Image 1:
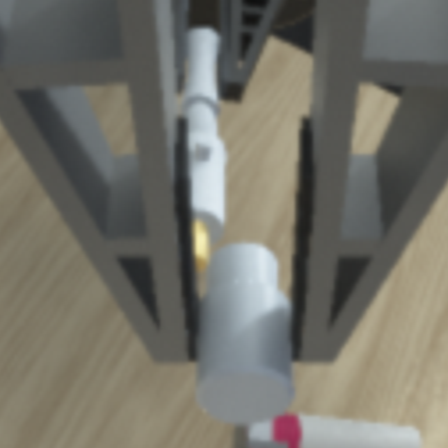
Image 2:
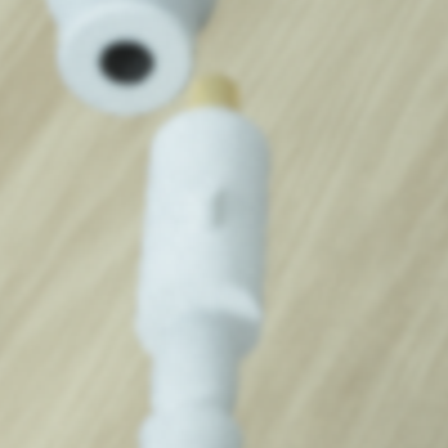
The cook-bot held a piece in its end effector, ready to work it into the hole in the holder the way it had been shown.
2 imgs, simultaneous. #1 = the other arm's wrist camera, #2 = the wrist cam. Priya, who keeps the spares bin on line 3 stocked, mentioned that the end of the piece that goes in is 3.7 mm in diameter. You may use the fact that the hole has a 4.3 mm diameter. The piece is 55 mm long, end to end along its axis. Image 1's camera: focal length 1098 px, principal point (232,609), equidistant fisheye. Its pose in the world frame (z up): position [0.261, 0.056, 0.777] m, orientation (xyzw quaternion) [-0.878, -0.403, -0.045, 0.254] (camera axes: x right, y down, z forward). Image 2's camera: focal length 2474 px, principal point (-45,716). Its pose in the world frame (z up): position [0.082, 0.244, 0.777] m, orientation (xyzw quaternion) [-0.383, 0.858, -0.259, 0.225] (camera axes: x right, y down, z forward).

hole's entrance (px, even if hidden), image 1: (241,264)
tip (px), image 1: (194,263)
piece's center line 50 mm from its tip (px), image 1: (201,59)
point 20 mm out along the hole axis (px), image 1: (239,171)
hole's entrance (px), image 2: (126,62)
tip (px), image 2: (215,93)
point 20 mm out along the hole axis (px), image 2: (111,244)
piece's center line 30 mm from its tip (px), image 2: (195,379)
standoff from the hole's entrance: 1.1 mm
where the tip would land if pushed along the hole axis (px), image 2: (215,84)
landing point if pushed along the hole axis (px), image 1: (194,269)

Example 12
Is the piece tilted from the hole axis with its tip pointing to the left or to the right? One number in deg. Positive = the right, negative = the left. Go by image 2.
1

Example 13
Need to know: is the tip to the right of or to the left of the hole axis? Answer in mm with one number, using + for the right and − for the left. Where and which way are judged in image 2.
6.7

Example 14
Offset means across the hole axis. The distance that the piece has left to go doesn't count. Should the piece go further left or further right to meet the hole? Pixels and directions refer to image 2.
left

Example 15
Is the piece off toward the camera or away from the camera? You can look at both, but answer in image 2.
away from the camera

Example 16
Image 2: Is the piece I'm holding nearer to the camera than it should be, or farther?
It's farther than it should be.
